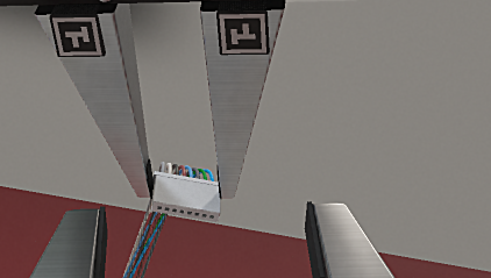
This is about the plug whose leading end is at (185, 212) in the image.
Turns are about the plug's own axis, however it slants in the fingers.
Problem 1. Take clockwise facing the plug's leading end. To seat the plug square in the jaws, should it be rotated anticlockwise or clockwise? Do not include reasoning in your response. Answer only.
anticlockwise
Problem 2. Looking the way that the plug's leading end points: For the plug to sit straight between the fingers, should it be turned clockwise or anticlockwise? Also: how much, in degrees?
clockwise, 17°
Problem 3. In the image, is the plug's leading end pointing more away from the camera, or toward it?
toward
